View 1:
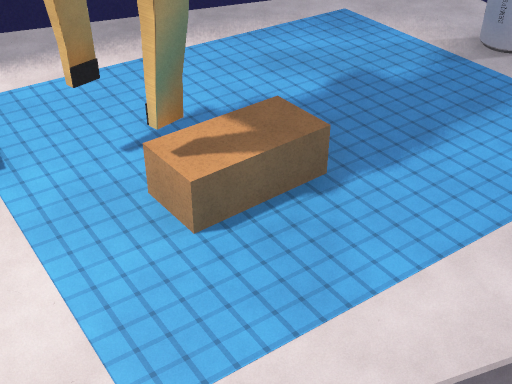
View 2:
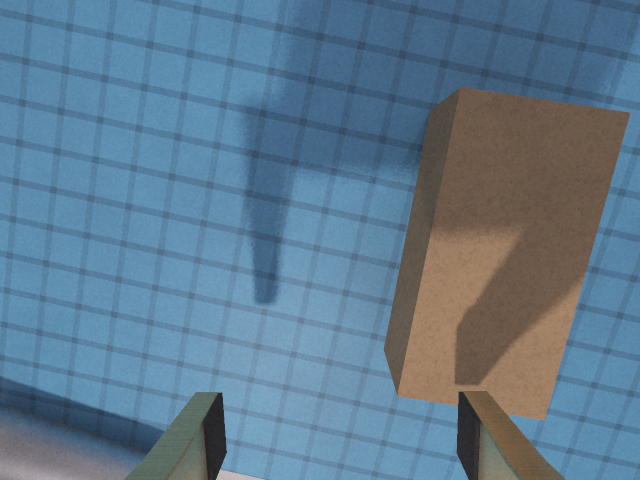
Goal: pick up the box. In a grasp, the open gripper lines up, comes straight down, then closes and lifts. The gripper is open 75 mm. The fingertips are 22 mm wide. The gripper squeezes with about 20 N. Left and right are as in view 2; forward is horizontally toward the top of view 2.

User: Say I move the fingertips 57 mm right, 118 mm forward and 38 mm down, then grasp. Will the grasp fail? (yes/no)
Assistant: yes
